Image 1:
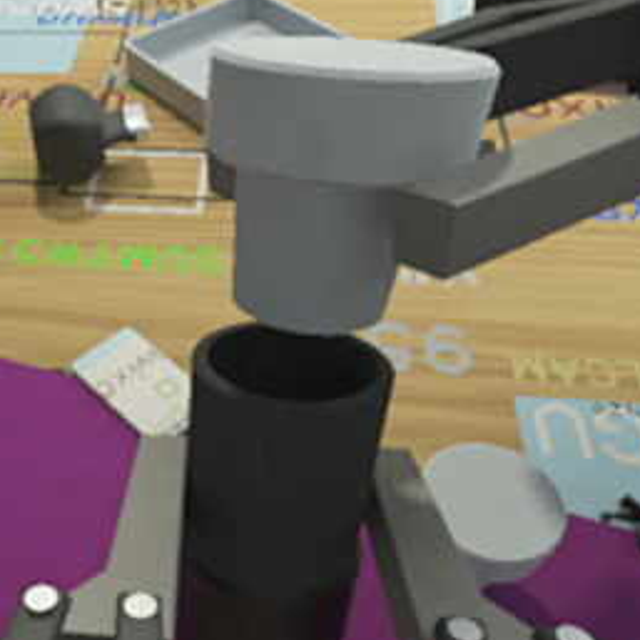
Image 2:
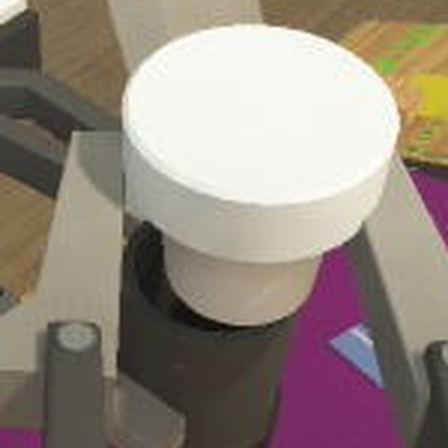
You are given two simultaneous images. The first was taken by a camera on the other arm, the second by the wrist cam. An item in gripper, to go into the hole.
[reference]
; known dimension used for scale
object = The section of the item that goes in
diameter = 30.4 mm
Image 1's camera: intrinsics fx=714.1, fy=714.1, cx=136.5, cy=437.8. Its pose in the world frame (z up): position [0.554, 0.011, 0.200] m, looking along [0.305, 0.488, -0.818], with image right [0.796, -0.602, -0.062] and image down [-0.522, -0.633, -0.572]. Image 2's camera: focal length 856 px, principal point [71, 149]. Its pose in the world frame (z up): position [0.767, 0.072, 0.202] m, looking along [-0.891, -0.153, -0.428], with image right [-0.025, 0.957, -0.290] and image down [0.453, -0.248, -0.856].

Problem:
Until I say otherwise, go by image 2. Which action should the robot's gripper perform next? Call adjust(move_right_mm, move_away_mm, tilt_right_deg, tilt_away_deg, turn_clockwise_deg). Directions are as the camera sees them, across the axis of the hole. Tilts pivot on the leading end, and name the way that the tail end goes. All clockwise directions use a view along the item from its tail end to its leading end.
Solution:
adjust(-5.1, 5.2, 2, 1, 0)
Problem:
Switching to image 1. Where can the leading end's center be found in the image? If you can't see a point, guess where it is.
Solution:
[306, 300]
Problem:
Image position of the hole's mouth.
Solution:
[291, 359]
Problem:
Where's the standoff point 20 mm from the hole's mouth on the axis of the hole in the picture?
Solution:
[306, 251]
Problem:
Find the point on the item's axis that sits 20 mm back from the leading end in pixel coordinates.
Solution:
[326, 189]
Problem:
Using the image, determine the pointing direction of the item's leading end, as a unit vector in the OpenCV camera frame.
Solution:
[-0.03, 0.82, 0.57]
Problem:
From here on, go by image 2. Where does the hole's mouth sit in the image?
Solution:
[211, 267]
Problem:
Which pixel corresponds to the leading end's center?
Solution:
[239, 264]
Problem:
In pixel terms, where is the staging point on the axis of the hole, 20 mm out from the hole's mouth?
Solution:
[220, 198]
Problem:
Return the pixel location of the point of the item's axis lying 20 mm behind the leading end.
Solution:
[247, 190]
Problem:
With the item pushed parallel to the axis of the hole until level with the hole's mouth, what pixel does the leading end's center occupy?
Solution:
[234, 292]
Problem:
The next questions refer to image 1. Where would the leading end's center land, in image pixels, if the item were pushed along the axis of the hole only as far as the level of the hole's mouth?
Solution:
[300, 343]
